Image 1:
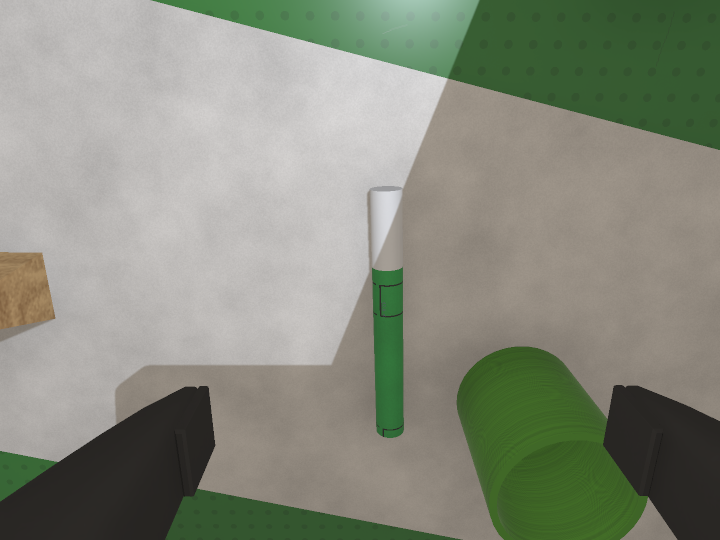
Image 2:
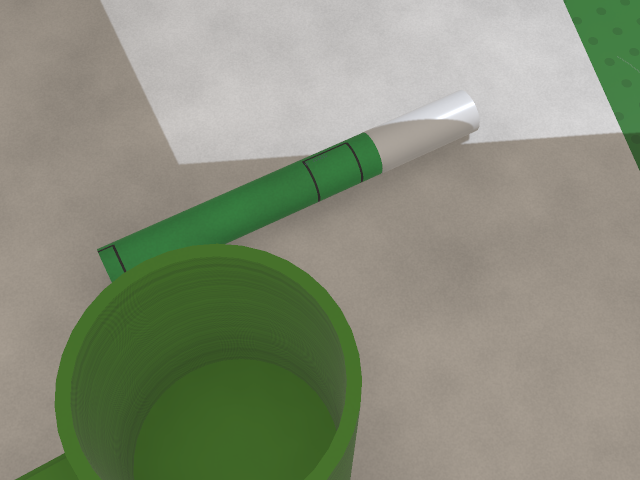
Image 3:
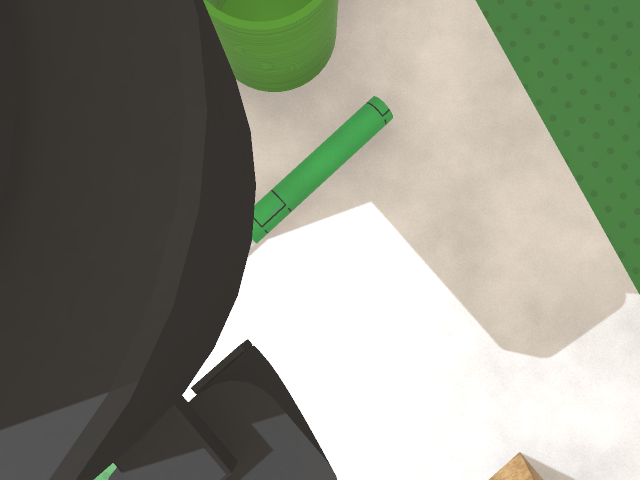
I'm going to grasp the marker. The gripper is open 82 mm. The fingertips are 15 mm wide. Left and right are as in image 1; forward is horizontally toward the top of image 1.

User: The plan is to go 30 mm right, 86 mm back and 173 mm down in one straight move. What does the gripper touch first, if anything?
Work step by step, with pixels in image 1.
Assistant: Path of the gripper's tip: [409, 415] to [427, 365]
Height above the table: 164 mm to -9 mm
After 133 mm, a finger hits the mug at [568, 434].
Answer: The mug
